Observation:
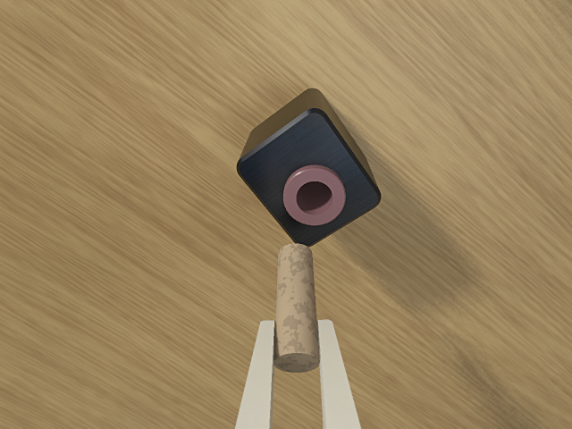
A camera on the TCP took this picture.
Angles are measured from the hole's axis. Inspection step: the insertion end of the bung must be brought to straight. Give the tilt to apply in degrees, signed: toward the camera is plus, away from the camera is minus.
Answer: -22°
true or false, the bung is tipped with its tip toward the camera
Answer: true
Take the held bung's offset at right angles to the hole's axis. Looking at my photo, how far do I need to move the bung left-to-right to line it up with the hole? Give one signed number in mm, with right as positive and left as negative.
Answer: +6.6 mm
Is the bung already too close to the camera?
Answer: No
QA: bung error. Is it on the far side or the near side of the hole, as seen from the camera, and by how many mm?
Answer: Far side, 15.1 mm
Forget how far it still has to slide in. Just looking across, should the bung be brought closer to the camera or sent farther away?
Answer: closer
